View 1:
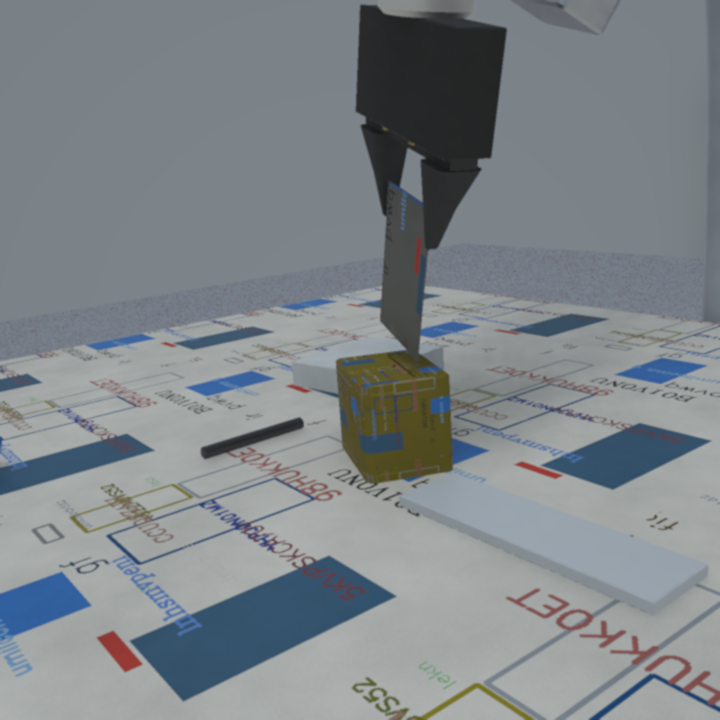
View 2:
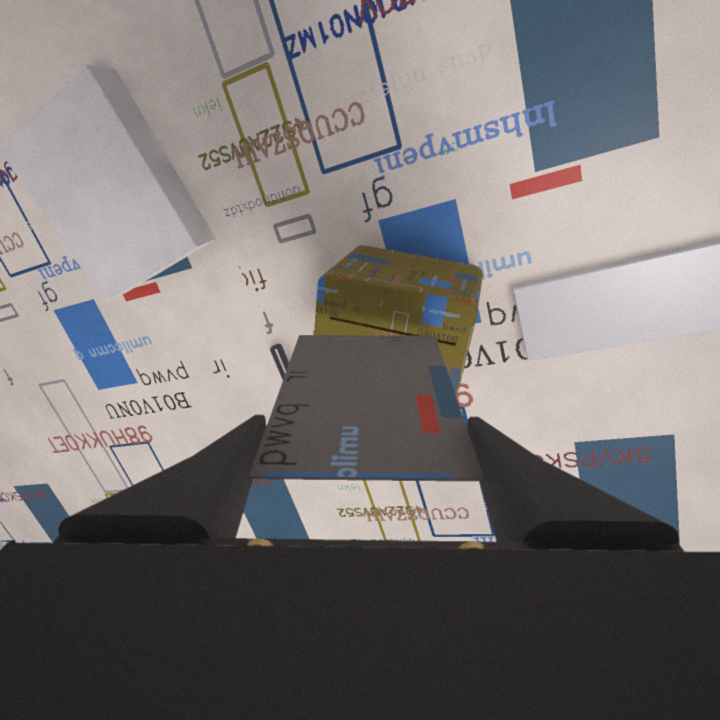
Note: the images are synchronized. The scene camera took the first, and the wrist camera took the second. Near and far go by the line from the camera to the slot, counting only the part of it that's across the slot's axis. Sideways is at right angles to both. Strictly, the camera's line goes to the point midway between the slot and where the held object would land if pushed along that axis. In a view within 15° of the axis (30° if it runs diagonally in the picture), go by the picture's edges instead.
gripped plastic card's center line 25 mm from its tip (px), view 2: x=366, y=363
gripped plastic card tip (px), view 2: x=367, y=336
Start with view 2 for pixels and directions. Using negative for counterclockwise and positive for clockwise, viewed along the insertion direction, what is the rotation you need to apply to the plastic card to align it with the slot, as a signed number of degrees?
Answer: +7°
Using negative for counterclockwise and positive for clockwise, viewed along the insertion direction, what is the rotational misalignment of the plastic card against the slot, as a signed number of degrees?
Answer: -7°
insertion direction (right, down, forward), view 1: [0.07, 0.97, 0.25]
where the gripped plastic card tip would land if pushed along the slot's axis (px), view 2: x=374, y=324
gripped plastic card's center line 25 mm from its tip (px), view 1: x=401, y=300
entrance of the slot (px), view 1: x=400, y=365
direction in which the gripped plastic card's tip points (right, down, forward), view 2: [0.02, -0.43, 0.90]
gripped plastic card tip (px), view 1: x=398, y=340
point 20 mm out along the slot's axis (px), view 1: x=398, y=331
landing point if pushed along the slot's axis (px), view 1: x=399, y=362
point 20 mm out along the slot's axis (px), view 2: x=380, y=350
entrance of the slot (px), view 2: x=391, y=330
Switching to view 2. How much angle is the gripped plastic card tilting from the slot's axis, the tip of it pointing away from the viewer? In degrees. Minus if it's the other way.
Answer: 8
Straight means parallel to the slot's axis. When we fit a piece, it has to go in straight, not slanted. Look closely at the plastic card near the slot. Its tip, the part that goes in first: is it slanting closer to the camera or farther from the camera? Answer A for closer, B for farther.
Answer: B
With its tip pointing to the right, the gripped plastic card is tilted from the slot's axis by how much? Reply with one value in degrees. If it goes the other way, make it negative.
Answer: -12
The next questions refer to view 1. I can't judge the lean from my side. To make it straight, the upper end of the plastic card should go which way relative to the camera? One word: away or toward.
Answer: away
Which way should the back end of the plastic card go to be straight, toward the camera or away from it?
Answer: Away from the camera, by 13°.
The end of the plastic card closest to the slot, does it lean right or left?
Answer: It leans left.
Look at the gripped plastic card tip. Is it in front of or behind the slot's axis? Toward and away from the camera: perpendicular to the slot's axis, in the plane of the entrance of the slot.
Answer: behind
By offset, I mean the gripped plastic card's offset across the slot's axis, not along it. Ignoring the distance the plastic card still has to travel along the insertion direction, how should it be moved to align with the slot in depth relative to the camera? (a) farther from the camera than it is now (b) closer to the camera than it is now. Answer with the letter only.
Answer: b
